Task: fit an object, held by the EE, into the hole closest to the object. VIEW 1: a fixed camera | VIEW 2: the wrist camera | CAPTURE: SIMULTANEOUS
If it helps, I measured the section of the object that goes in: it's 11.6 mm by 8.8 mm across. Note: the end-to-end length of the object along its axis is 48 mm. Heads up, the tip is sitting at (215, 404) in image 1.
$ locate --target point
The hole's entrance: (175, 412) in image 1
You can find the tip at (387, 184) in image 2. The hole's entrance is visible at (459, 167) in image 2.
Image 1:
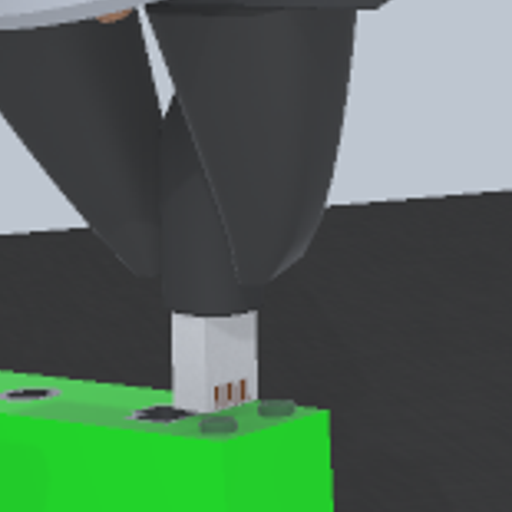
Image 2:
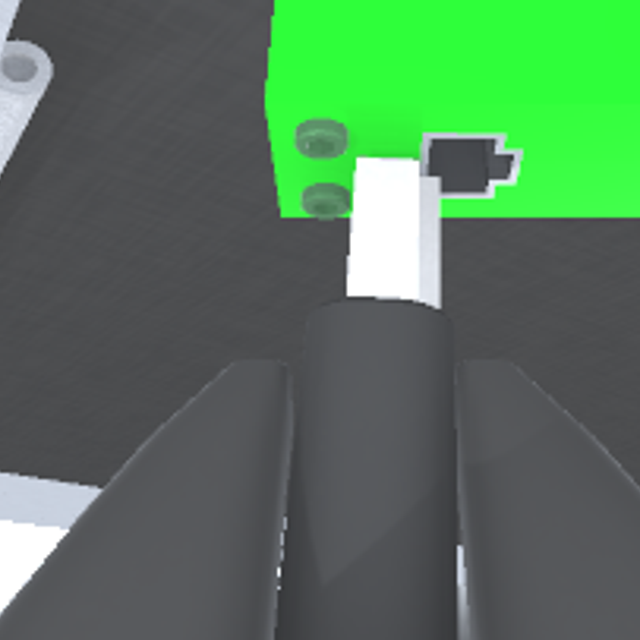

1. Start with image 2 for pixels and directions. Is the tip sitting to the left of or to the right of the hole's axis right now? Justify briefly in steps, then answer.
Tip at (387, 184), hole at (459, 167)
Gap along the axis ≈ 1.9 mm
Pushed straight in, it lands at (387, 168)
Its miss has a component of 72.1 px left
Scale that way ≈ 9.09 px/mm
Offset = 72.1 / 9.09 = 7.9 mm
Answer: left
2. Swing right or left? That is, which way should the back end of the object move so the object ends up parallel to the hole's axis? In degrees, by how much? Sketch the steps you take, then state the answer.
Tip at (387, 184)
30 mm back along its center line: (372, 504)
If it were straight, that would be at (391, 504)
The difference has a component of 19.6 px left
At about 11.71 px/mm, that's 19.6 / 11.71 = 1.7 mm
Its back end leans asin(1.7 / 30) = 3° that way, so its tip points right
Answer: right, 3°
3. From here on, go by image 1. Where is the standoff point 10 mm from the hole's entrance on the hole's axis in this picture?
(171, 348)
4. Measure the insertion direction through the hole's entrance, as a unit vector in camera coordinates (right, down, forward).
[0.04, 0.98, 0.20]
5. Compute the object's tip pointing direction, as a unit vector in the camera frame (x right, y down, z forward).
[0.00, 0.97, 0.23]
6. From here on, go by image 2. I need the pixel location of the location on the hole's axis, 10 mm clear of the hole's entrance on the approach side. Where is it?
(466, 254)
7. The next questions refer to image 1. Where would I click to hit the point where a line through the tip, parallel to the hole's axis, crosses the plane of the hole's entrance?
(216, 416)
